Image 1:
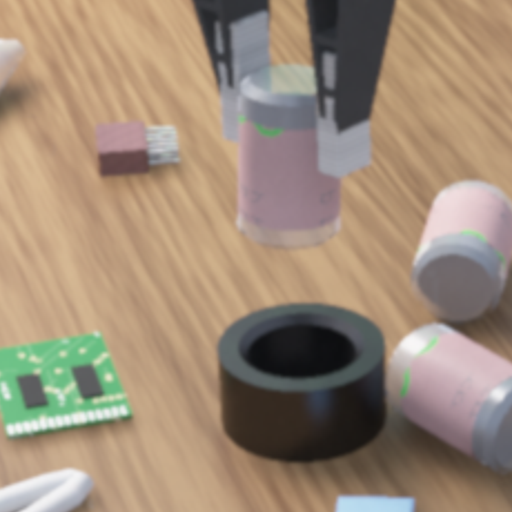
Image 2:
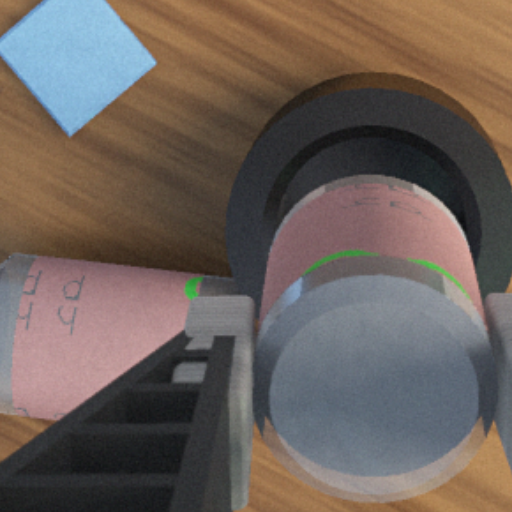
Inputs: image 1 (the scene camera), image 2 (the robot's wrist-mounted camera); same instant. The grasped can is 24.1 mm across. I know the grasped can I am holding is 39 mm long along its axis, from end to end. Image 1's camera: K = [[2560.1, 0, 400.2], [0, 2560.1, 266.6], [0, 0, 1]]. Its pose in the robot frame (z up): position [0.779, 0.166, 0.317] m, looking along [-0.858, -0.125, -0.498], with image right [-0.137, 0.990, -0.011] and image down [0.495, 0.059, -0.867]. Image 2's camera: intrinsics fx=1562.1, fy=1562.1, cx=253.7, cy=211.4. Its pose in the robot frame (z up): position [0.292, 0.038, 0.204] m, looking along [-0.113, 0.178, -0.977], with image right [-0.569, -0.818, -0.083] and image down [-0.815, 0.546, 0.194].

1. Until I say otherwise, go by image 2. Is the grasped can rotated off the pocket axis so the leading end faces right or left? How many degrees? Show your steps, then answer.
Leading end at [369, 267]
30 mm back along its center line: [372, 364]
If it were straight, that would be at [365, 335]
The difference has a component of 7.1 px right
At about 9.91 px/mm, that's 7.1 / 9.91 = 0.7 mm
Its tail end leans asin(0.7 / 30) = 1° that way, so its leading end points left
Answer: 1 deg left

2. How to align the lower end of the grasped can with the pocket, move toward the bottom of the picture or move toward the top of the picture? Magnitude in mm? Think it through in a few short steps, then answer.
Leading end at [369, 267], pocket at [371, 233]
Gap along the axis ≈ 32.7 mm
Pushed straight in, it lands at [371, 213]
Its miss has a component of 20.3 px toward the top of the picture
Scale that way ≈ 6.98 px/mm
Offset = 20.3 / 6.98 = 2.9 mm
Answer: 2.9 mm down

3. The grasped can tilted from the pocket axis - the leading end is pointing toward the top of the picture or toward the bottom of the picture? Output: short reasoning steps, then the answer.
Leading end at [369, 267]
30 mm back along its center line: [372, 364]
If it were straight, that would be at [365, 335]
The difference has a component of 30.2 px toward the bottom of the picture
At about 9.53 px/mm, that's 30.2 / 9.53 = 3.2 mm
Its tail end leans asin(3.2 / 30) = 6° that way, so its leading end points toward the top of the picture
Answer: up
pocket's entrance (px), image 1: [301, 345]
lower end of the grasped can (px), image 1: [288, 232]
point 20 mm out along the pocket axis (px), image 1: [298, 274]
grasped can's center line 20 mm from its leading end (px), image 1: [290, 154]
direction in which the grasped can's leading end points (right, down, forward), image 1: [-0.04, 0.91, 0.41]
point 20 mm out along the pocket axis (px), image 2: [369, 266]
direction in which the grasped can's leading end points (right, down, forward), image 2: [0.06, -0.30, 0.95]
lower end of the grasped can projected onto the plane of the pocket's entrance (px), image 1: [292, 350]

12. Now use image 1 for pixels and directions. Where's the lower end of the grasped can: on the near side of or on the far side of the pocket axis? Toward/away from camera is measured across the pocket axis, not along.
near side

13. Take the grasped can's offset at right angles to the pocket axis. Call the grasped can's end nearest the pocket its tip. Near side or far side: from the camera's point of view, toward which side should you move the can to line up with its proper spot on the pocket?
Far side
